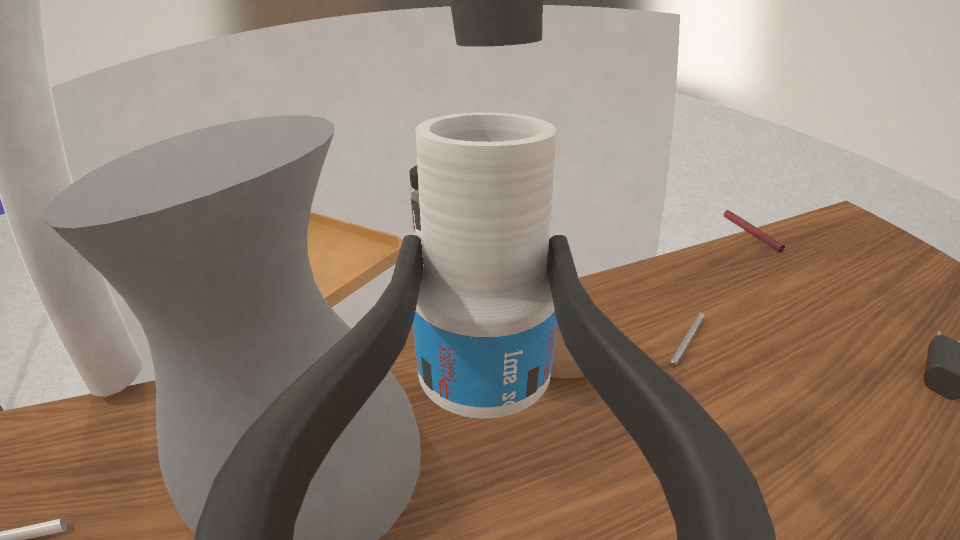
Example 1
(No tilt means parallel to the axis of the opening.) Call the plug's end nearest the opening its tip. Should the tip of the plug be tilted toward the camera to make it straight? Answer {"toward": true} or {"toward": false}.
{"toward": true}

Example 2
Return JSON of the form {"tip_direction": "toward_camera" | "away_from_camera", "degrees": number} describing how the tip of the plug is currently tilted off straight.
{"tip_direction": "away_from_camera", "degrees": 3}

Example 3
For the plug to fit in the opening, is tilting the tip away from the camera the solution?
No

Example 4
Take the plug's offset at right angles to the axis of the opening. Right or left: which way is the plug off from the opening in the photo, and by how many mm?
Right, 2.6 mm

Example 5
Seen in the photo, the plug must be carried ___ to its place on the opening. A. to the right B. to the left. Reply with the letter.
B

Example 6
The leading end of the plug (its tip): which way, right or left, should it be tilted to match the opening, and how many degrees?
Left, 4°

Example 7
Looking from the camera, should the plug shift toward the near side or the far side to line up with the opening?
Near side

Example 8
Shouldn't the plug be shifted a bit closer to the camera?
Yes

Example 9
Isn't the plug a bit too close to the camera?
No
